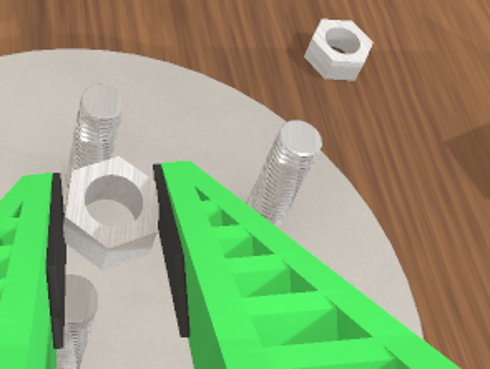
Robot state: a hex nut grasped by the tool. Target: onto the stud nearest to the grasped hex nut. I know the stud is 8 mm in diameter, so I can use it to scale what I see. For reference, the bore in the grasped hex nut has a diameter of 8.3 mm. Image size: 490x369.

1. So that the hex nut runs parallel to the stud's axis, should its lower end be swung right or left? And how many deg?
0 degrees
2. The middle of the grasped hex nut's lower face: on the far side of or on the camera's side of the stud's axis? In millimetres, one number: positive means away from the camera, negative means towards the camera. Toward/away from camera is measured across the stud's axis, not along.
6.0
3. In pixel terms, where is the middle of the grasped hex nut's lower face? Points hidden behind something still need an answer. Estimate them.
(107, 224)
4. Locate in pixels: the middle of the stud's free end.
(72, 297)
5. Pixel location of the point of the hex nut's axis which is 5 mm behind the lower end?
(112, 207)
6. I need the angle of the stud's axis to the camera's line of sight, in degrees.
27 degrees
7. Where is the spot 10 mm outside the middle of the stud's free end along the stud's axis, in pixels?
(81, 264)
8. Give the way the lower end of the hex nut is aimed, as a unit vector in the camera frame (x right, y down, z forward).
[-0.12, 0.68, 0.73]
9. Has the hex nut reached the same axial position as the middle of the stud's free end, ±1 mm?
No
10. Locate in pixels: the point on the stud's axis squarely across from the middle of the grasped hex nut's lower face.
(83, 256)
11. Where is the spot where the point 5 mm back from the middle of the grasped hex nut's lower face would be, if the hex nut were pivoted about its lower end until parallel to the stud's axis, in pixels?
(112, 206)
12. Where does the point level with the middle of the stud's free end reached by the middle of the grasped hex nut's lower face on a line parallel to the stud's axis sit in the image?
(96, 266)
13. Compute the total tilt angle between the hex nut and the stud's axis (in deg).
2 degrees
